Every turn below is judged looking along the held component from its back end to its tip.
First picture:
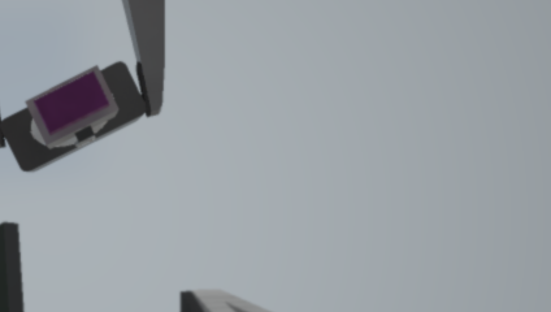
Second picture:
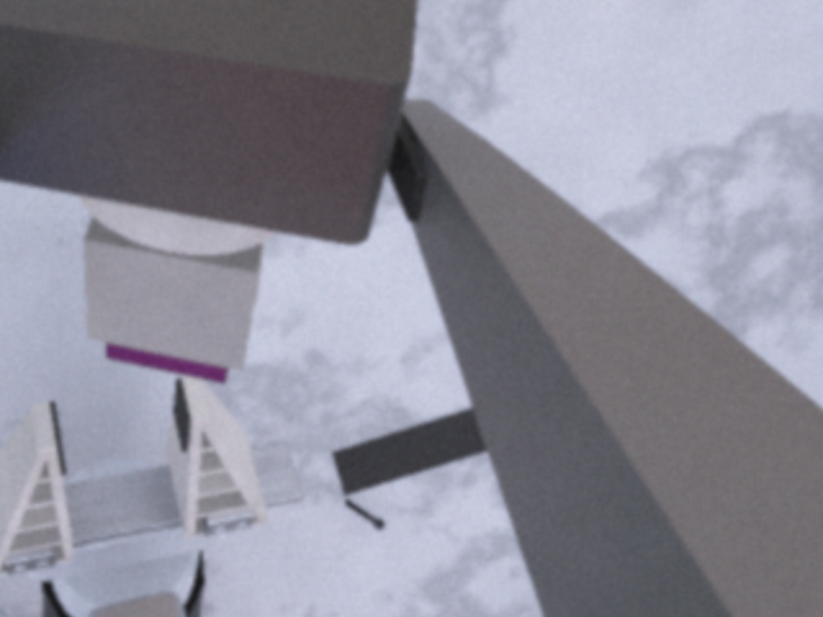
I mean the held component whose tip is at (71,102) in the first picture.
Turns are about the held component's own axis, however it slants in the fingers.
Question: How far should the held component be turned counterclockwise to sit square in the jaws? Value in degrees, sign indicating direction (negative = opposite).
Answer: 15
